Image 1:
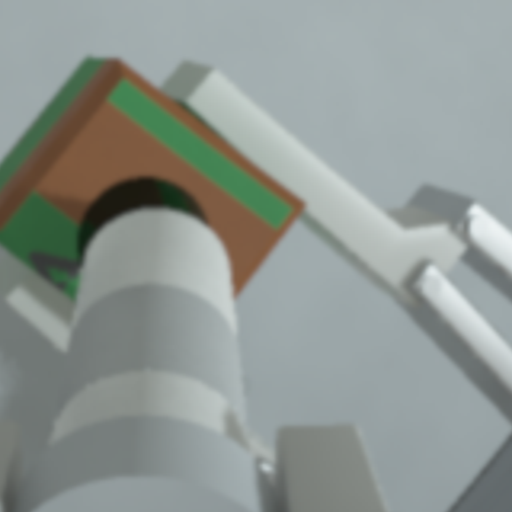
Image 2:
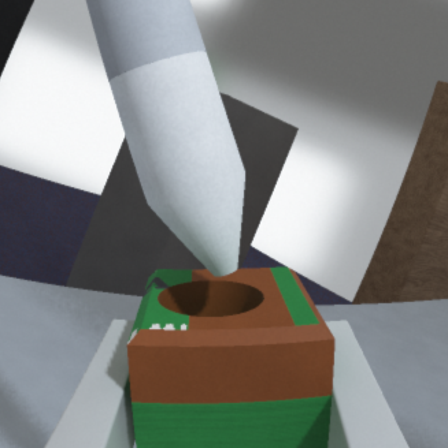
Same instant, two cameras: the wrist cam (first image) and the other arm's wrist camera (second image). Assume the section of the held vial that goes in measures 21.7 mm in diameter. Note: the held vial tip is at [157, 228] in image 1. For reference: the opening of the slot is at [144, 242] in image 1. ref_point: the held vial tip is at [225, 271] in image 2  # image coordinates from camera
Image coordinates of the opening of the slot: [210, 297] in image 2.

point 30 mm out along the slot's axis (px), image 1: [181, 273]
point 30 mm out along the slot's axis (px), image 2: [208, 161]
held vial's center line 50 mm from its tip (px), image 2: [152, 51]
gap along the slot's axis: 0.56 cm
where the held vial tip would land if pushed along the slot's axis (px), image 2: [225, 295]
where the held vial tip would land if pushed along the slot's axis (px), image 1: [151, 223]
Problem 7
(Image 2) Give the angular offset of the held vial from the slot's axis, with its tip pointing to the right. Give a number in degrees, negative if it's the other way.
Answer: 18
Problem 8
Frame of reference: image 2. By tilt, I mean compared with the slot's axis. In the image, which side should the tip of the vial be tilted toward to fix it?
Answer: Left
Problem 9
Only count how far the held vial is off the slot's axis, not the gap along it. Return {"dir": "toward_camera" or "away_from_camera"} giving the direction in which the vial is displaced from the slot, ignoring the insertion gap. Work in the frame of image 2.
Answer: {"dir": "away_from_camera"}
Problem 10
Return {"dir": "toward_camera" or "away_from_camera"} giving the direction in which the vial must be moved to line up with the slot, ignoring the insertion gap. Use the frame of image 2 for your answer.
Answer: {"dir": "toward_camera"}
